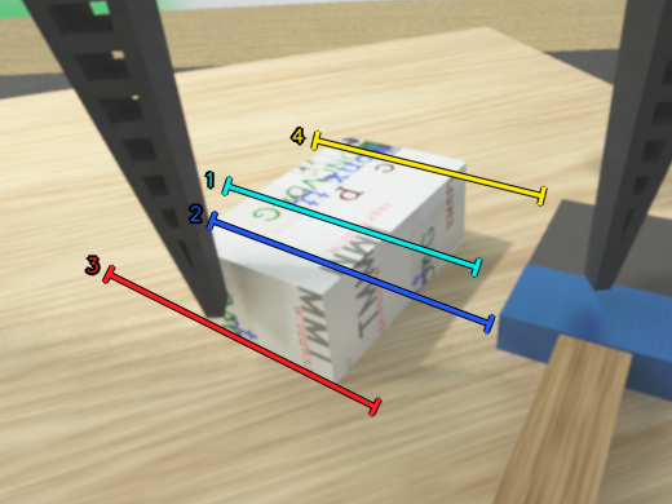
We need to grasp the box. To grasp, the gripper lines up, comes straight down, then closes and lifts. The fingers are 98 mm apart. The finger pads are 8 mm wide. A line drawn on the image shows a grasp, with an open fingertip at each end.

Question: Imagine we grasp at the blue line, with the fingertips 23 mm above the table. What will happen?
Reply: It's held firmly, and lifts cleanly.
